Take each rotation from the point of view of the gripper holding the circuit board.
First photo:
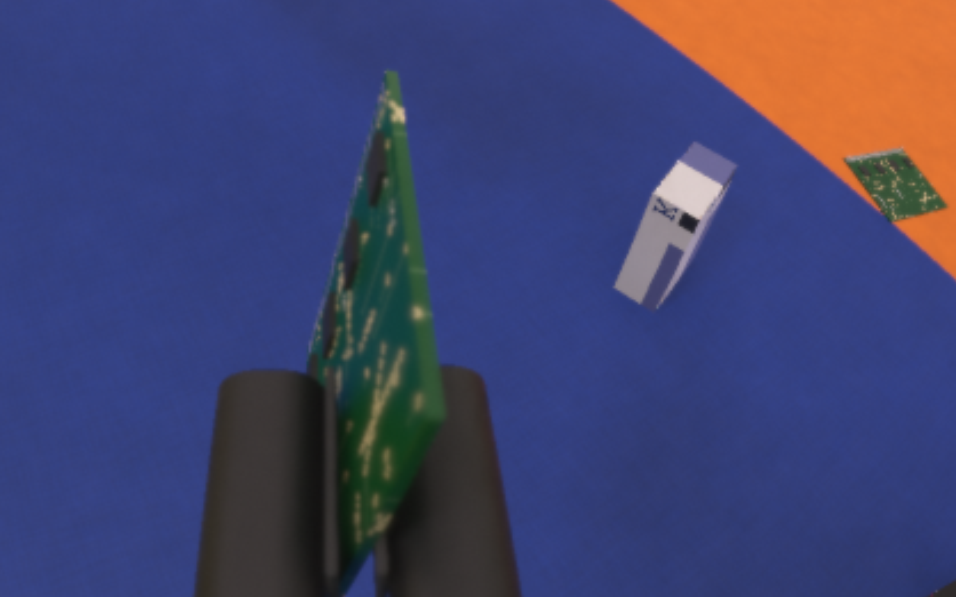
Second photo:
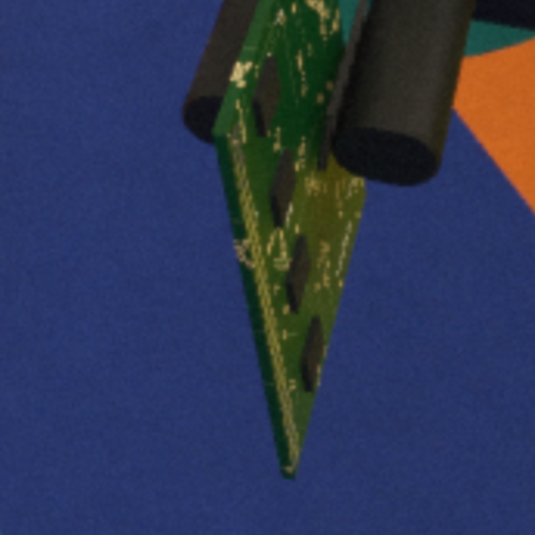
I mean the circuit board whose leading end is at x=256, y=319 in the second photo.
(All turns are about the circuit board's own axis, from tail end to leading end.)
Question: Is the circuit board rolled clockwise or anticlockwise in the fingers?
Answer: Clockwise
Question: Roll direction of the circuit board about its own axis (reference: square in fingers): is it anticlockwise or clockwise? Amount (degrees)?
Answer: Clockwise, 13.4°
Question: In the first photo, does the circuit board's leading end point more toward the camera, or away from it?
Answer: Away
